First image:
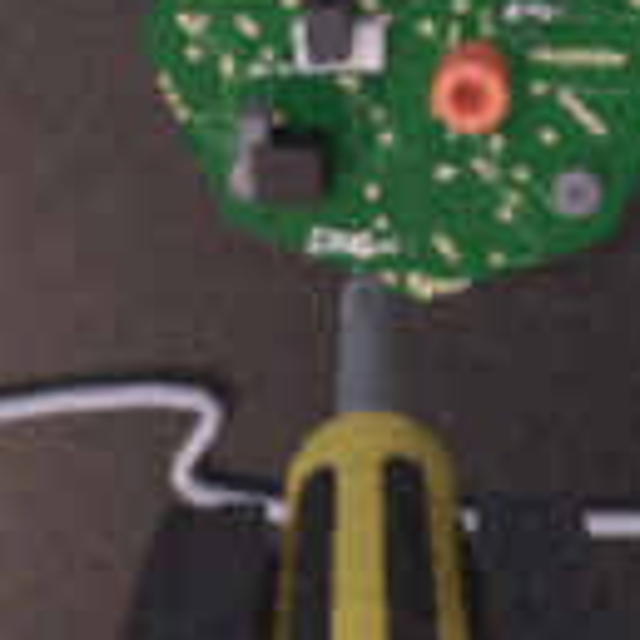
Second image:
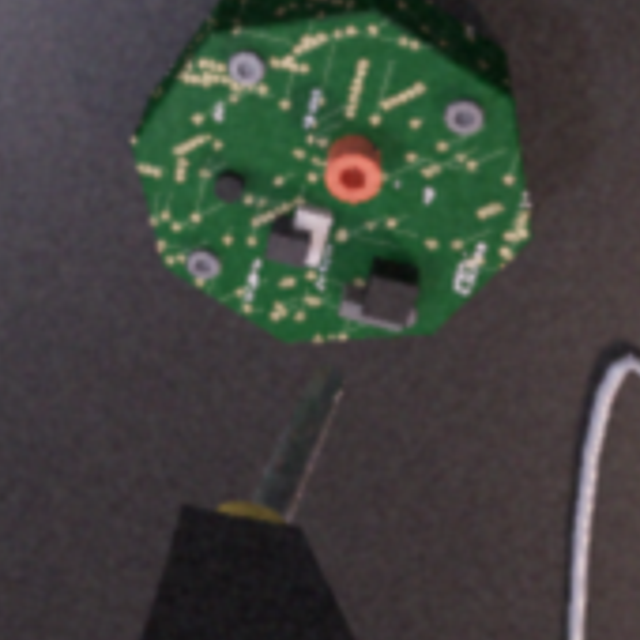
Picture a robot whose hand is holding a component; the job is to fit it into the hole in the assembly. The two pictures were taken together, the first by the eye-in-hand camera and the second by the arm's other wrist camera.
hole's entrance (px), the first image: (469, 97)
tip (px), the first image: (368, 291)
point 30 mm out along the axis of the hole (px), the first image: (444, 225)
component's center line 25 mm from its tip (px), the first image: (369, 409)
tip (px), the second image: (329, 378)
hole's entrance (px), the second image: (353, 178)
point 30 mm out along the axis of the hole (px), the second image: (344, 288)
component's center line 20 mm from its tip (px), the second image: (294, 457)
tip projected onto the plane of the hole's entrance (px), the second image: (343, 207)
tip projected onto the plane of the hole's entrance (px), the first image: (420, 94)
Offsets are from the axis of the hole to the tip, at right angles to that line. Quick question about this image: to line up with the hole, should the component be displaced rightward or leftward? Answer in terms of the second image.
It should be displaced rightward.
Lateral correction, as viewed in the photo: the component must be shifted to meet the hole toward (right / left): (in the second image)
Right
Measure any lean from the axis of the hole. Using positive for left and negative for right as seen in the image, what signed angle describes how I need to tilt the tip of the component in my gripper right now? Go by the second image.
10°
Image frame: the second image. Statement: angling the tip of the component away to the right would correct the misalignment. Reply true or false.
false
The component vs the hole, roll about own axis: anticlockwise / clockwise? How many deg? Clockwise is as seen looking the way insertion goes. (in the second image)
Unclear from this view: somewhere between 7 degrees clockwise and 23 degrees anticlockwise. I'd look again from closer, or from another side.
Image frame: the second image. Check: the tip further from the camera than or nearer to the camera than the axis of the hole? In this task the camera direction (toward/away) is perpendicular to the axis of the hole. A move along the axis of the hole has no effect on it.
further
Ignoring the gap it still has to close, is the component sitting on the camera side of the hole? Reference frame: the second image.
No
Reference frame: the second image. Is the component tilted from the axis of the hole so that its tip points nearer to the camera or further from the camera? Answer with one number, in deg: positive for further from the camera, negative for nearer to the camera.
11
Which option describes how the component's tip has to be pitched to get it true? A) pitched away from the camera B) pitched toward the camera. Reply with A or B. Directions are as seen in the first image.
B
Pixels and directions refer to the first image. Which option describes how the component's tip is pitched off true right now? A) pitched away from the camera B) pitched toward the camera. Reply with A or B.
A
